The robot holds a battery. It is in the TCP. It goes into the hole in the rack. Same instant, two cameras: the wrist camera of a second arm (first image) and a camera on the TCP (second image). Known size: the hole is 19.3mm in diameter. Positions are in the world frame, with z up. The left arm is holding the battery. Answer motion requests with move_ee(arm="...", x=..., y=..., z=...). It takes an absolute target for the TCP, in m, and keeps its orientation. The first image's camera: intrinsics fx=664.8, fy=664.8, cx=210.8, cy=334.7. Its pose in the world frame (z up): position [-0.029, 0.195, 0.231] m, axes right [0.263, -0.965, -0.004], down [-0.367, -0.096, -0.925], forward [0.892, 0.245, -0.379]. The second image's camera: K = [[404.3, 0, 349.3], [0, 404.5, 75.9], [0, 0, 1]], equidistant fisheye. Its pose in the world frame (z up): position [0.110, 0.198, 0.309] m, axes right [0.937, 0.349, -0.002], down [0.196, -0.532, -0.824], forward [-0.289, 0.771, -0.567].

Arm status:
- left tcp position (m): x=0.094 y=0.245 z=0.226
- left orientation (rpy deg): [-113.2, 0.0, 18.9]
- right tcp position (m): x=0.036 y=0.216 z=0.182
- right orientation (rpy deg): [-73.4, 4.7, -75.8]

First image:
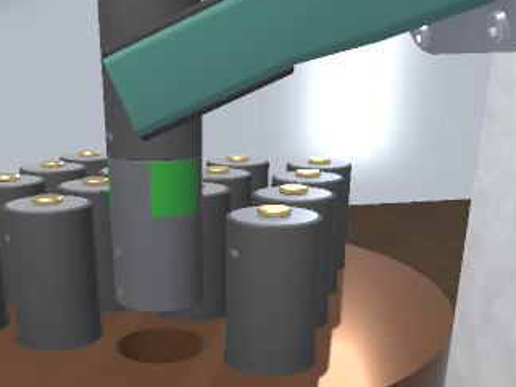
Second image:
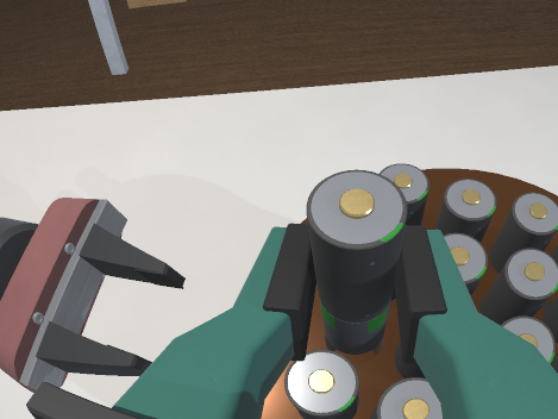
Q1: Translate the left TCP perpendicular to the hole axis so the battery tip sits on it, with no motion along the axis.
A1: move_ee(arm="left", x=0.094, y=0.245, z=0.226)

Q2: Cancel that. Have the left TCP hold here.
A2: move_ee(arm="left", x=0.094, y=0.245, z=0.226)
